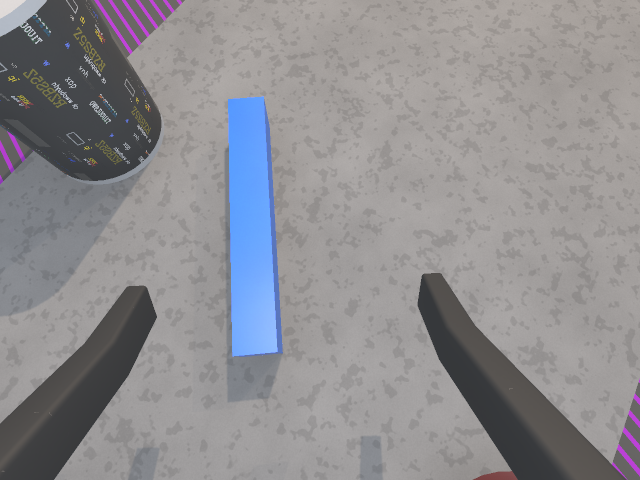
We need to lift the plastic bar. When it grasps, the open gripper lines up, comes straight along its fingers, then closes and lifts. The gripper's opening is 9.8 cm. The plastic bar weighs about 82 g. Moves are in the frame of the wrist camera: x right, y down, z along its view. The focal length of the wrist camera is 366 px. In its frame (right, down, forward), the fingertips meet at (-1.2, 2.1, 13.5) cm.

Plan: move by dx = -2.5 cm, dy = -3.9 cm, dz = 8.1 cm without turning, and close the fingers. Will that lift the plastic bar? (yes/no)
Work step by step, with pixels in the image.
Open fingertips: (172, 211) and (339, 205)
Their height above the table: 1.2 cm
Way in: clear.
The fingers overlap it by 3.6 cm from their tips.
Width at the pads: 2.2 cm
Once gripped, the pads press on it head-on.
Weight: about 82 g
Center of mass: (254, 220)
The pads can hold that.
Answer: yes

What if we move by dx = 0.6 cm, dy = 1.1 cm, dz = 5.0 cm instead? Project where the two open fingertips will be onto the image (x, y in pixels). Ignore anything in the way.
(210, 308) and (404, 299)

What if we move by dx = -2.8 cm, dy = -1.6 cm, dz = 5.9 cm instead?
(151, 252) and (337, 245)
